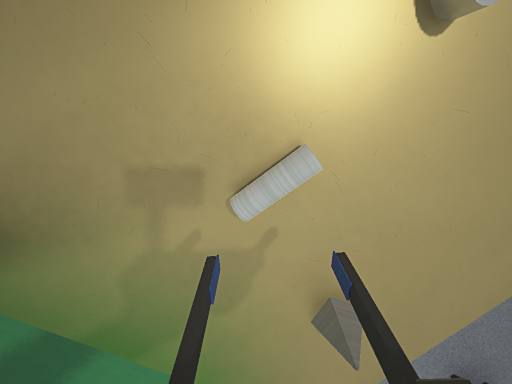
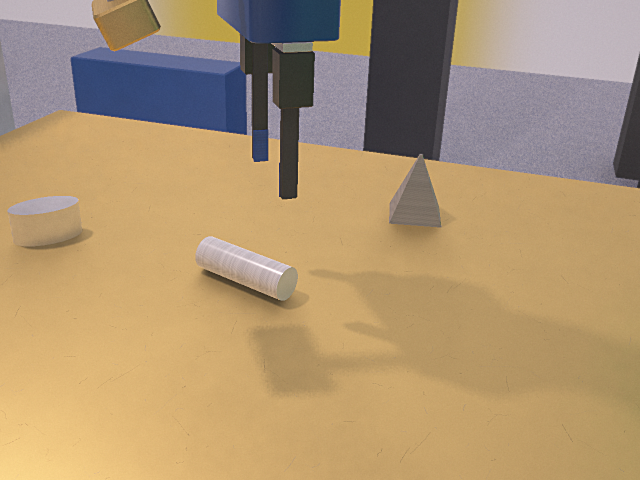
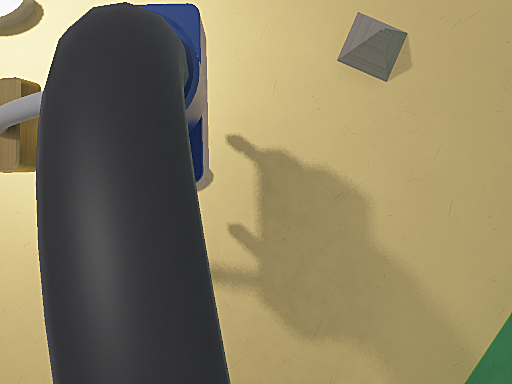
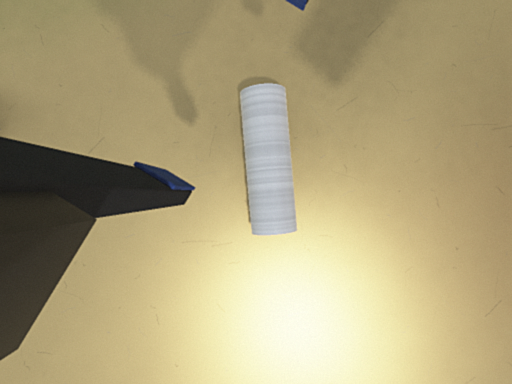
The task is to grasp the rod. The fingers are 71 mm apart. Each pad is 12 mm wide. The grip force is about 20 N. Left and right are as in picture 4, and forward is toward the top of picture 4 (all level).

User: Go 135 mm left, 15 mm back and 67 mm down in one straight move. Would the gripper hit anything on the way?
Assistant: No
